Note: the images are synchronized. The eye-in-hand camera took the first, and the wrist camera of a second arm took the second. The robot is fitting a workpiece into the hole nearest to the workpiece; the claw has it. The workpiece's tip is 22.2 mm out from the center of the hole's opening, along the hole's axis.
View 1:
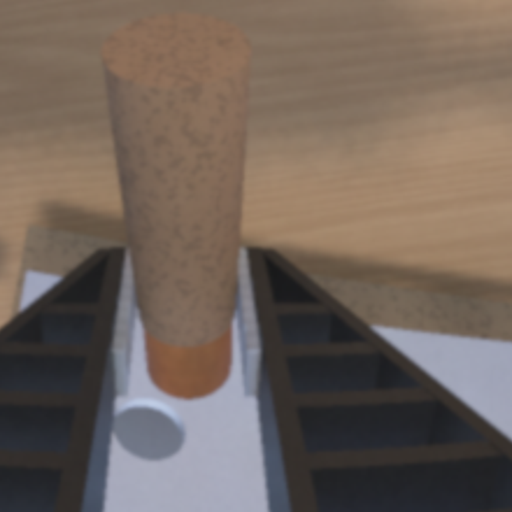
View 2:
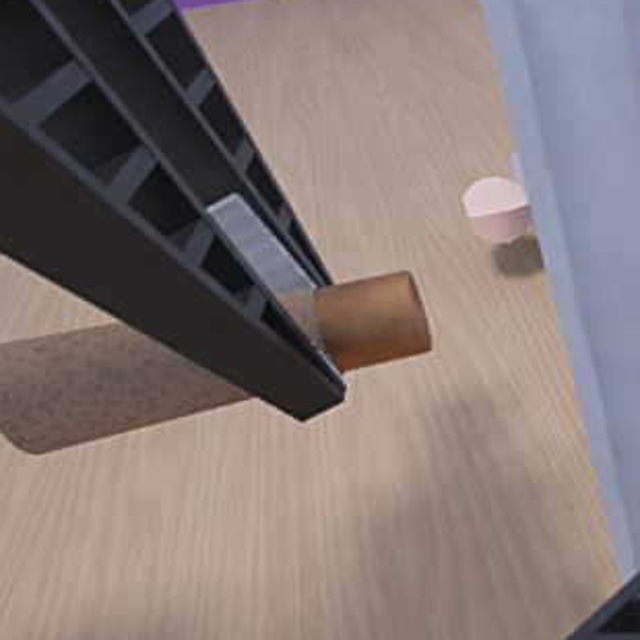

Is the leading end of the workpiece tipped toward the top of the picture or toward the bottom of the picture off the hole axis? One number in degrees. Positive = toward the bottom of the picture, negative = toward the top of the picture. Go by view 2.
-7.7
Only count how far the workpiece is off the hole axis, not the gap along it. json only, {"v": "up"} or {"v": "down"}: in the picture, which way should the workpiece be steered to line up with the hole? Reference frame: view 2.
{"v": "down"}
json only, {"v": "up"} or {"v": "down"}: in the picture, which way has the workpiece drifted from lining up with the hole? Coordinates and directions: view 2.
{"v": "up"}
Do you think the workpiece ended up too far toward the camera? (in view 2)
Yes
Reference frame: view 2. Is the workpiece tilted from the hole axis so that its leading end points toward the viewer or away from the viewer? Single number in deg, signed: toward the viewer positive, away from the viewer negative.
-14.4
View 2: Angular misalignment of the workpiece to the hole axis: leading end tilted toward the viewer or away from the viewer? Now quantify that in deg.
14.4° away
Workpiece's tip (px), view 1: (189, 367)
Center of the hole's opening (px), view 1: (149, 428)
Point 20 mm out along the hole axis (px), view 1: (183, 346)
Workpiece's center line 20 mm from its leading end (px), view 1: (184, 251)
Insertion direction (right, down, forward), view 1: [-0.25, 0.79, 0.57]
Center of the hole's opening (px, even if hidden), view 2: (603, 329)
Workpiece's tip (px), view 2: (420, 310)
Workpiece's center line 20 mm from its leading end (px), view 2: (250, 348)
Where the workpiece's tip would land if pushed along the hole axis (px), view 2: (596, 294)
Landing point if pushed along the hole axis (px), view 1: (149, 457)
